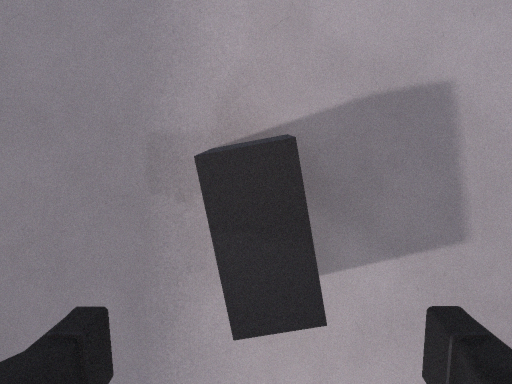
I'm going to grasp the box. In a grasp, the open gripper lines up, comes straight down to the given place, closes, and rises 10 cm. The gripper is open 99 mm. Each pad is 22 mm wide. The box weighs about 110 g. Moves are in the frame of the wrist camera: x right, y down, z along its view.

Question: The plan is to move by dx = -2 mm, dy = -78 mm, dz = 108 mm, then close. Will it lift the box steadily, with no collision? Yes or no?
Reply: Yes
